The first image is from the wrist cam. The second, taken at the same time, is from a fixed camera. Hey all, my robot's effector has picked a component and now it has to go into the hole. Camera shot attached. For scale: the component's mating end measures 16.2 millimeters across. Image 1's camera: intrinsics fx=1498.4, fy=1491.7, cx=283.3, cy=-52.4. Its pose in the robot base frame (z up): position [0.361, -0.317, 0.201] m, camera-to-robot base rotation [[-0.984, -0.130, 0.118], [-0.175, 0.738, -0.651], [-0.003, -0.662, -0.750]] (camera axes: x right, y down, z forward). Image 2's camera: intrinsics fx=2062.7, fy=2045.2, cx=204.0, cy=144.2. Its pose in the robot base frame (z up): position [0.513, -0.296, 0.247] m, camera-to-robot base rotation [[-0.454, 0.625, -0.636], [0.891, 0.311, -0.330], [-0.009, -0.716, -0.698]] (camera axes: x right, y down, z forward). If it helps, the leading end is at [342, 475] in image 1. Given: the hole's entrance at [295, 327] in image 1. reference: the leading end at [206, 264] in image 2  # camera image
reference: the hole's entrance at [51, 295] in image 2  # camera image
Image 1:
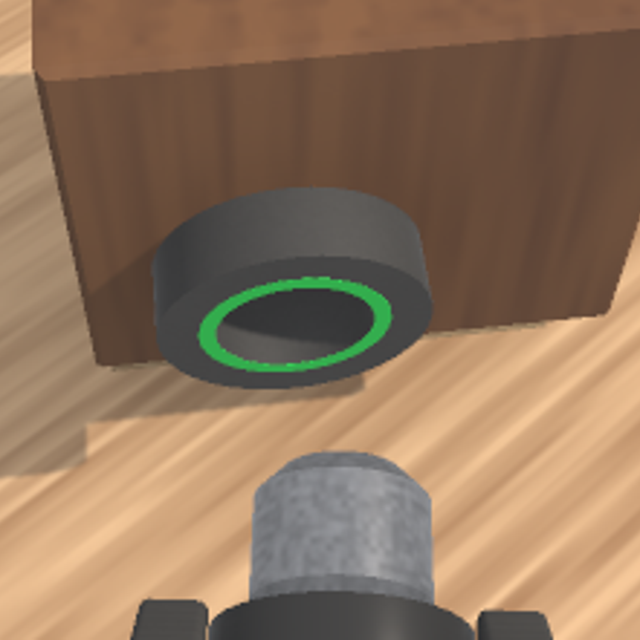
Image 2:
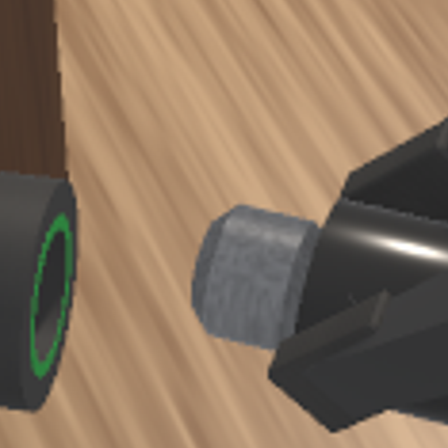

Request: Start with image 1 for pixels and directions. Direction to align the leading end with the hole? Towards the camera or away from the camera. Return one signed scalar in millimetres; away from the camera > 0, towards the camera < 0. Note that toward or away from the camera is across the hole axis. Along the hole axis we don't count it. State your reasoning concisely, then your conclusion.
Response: Image 1: leading end at [342, 475], hole at [295, 327]
Image 2: leading end at [206, 264], hole at [51, 295]
Let g be the gap along the axis, d the offset away from image 1's camera, and s the offset to the right in image 1
s ≈ 2.6 mm
In image 1 it looks 13.7 mm out along the axis: 0.89 g + 0.45 d = 13.7
In image 2 it looks -6.1 mm across the axis (down is positive): 0.59 d - 0.81 s = -6.1
Solving: g = 18.8 mm, d = -6.8 mm
So: 6.8

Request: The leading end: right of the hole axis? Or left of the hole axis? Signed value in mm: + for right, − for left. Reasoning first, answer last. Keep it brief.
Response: Leading end at [342, 475], hole at [295, 327]
Gap along the axis ≈ 18.9 mm
Pushed straight in, it lands at [316, 292]
Its miss has a component of 25.7 px right
Scale that way ≈ 9.81 px/mm
Offset = 25.7 / 9.81 = 2.6 mm
So: 2.6

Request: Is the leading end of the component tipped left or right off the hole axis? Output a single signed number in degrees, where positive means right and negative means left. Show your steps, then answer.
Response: Leading end at [342, 475]
10 mm back along its center line: [341, 587]
If it were straight, that would be at [357, 586]
The difference has a component of 16.1 px left
At about 11.42 px/mm, that's 16.1 / 11.42 = 1.4 mm
Its rear end leans asin(1.4 / 10) = 8° that way, so its leading end points right
So: 8
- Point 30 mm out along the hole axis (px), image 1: [333, 628]
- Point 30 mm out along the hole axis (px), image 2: [294, 328]
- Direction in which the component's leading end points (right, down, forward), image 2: [-0.95, -0.22, 0.23]
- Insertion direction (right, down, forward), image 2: [-0.98, -0.12, 0.14]
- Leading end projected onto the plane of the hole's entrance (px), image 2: [51, 244]
